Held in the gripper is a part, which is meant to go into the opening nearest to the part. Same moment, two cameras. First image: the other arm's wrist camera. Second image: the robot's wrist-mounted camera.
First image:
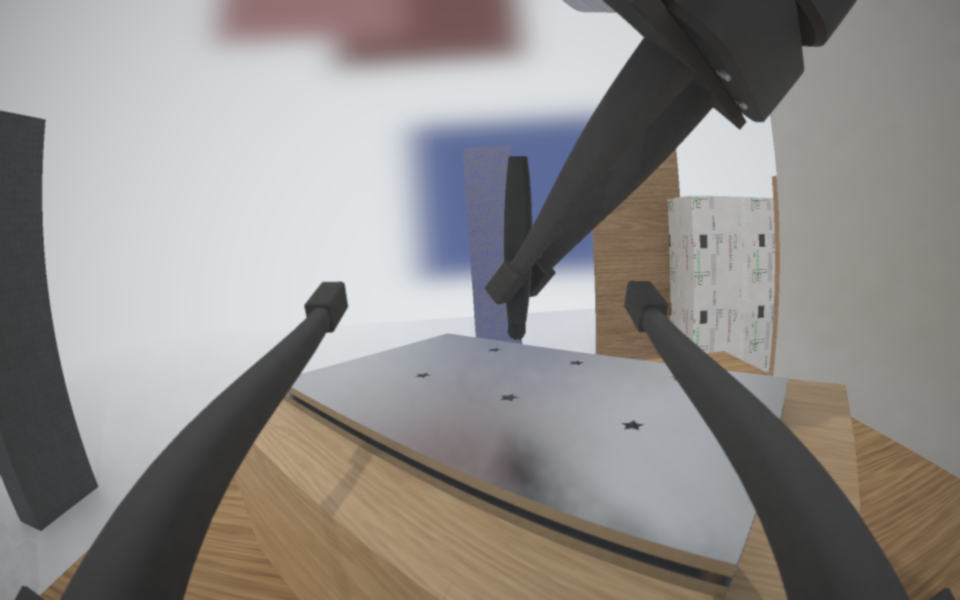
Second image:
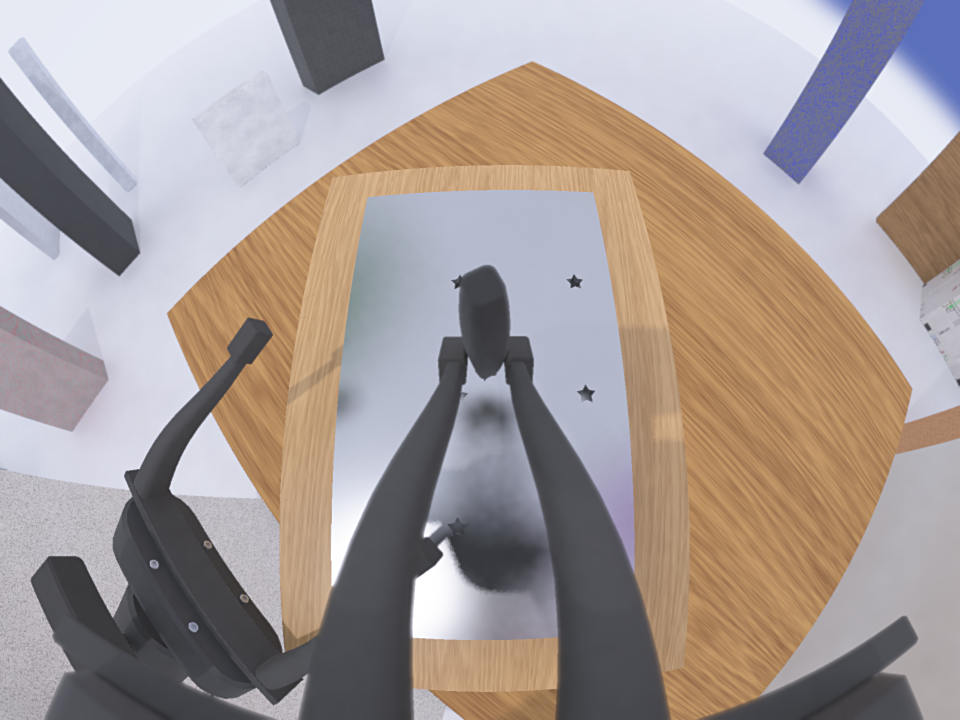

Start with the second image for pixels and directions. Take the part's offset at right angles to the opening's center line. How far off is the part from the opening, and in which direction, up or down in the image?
4 mm up
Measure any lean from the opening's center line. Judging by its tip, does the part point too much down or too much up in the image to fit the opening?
up
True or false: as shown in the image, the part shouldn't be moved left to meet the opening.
False
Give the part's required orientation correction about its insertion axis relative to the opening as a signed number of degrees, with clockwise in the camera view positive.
26°
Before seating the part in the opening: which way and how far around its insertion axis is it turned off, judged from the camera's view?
counterclockwise 26°
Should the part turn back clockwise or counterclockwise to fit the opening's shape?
clockwise
